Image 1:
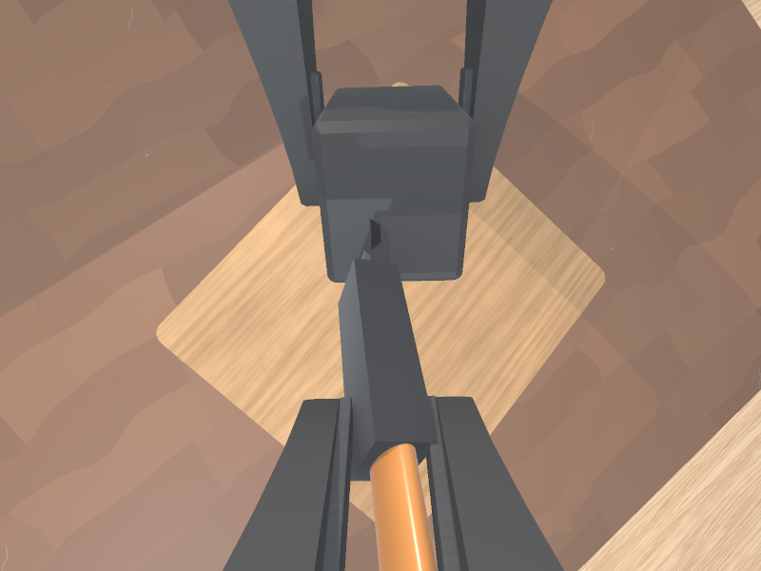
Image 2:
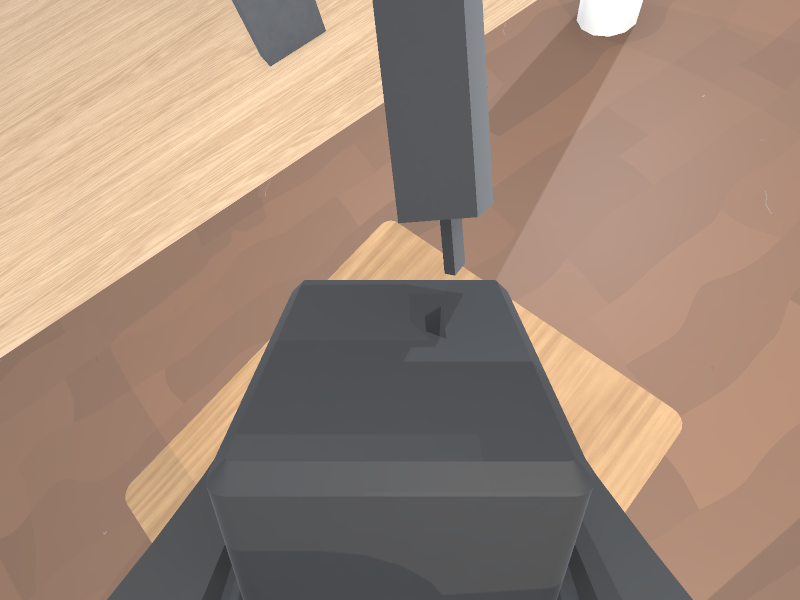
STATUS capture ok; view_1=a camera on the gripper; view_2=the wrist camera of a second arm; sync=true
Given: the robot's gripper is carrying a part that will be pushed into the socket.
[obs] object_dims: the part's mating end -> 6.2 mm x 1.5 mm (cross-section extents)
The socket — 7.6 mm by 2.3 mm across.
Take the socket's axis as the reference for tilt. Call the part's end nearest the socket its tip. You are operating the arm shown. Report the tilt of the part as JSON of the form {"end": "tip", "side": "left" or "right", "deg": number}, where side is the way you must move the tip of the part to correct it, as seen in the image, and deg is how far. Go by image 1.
{"end": "tip", "side": "right", "deg": 8}
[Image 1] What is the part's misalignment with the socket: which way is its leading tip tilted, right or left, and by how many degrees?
Left, 8 degrees
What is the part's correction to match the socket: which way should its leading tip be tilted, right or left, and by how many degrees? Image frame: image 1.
Right, 8 degrees
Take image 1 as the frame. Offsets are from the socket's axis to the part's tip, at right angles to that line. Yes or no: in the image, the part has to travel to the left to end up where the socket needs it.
No
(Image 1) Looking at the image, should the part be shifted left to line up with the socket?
No
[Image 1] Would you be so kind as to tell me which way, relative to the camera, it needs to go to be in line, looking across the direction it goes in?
Toward the camera
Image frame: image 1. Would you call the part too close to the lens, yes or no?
No
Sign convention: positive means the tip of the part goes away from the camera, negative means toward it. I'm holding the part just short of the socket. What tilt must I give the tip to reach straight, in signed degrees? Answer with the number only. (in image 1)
12
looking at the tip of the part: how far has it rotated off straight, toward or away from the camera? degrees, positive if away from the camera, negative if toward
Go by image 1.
-12°
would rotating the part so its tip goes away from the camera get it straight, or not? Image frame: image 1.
yes
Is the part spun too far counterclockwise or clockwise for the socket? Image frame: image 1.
Clockwise
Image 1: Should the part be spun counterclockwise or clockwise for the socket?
Counterclockwise
